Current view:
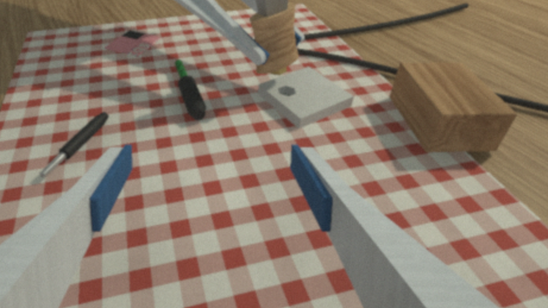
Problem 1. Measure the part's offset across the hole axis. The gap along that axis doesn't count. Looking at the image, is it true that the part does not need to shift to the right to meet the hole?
No
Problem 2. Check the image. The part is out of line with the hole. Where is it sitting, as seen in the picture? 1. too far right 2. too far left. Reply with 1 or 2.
2
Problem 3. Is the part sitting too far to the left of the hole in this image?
Yes
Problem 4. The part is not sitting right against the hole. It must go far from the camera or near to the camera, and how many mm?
Near to the camera, by 10 mm.
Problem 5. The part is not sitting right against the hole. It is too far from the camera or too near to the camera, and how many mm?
Too far from the camera, by 10 mm.
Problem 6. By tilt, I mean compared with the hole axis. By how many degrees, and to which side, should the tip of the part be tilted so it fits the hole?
10° to the left
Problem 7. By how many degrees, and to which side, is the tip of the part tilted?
10° to the right
